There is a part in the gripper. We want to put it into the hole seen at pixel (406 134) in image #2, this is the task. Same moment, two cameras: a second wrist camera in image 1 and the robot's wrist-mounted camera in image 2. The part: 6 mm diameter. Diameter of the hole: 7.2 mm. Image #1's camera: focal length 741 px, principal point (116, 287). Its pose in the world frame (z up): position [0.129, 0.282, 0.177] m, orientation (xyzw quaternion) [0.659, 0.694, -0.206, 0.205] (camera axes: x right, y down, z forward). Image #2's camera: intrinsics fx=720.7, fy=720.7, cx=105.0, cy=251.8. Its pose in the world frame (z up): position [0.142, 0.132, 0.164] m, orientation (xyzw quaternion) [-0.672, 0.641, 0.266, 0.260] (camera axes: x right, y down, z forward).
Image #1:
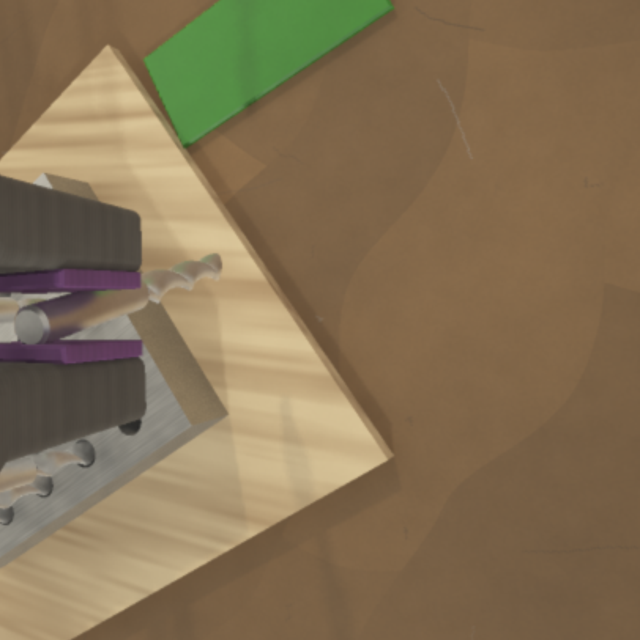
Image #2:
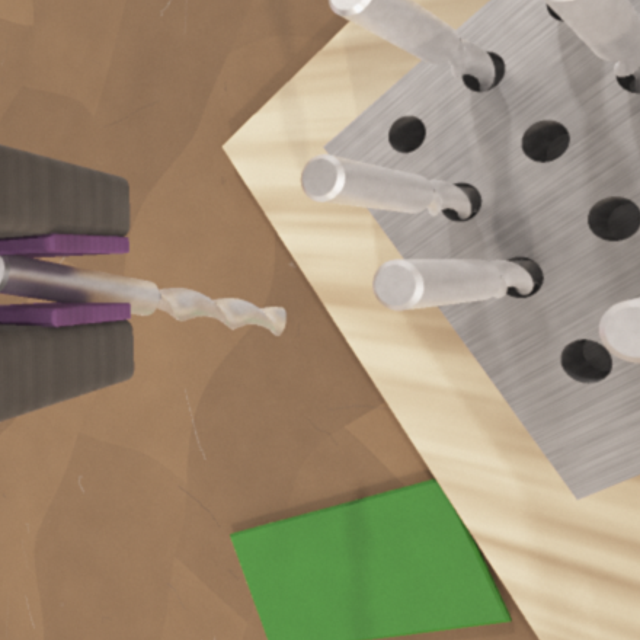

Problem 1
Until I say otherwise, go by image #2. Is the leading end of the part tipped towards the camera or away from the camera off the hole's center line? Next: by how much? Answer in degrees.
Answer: Towards, 6 degrees

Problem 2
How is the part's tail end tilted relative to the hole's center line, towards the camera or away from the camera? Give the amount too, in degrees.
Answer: Away, 6 degrees

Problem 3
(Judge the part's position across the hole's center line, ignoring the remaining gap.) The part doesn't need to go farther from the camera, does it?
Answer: No, it doesn't.

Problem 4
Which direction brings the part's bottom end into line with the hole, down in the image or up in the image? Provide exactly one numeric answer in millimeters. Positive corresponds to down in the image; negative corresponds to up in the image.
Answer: -39

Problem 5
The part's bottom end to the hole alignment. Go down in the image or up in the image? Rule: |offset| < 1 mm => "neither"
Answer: Up
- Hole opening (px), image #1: (128, 421)
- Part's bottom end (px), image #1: (216, 266)
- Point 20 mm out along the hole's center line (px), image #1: (79, 433)
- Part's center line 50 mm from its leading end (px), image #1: (105, 302)
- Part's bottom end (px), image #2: (280, 322)
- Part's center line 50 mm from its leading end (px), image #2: (103, 290)
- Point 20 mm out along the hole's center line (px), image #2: (361, 119)
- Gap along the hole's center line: 4 mm
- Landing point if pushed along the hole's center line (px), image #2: (288, 320)
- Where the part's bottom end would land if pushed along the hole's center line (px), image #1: (223, 267)

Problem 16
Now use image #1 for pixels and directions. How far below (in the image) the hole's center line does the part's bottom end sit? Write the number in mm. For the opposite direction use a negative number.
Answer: -33

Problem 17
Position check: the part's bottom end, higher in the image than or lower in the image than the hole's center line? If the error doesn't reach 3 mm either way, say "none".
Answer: Higher
